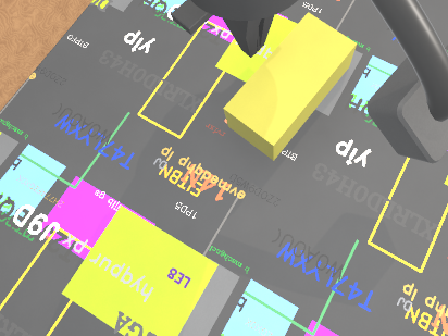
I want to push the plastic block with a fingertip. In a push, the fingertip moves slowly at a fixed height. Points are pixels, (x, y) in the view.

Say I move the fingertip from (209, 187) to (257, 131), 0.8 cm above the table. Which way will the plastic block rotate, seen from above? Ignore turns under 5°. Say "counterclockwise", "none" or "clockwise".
none
